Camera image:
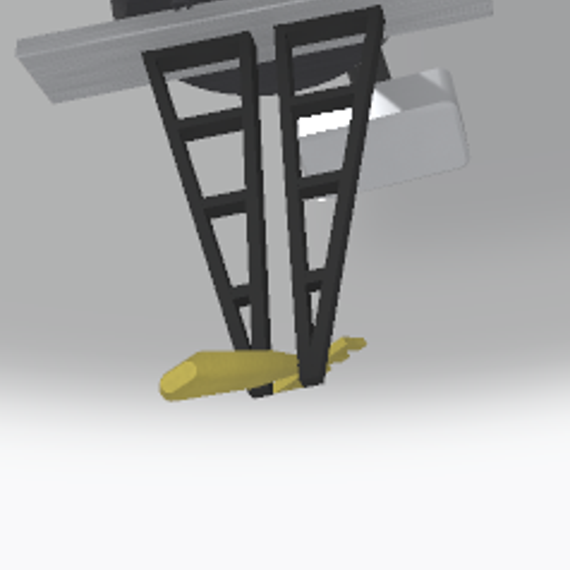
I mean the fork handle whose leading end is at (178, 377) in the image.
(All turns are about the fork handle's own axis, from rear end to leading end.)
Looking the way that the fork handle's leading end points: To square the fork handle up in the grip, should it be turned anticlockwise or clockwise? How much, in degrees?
Anticlockwise, 22 deg
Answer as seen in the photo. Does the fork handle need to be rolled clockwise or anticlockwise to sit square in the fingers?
Clockwise
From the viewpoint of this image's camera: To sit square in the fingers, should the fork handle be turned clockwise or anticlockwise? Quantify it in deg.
Clockwise, 22 deg
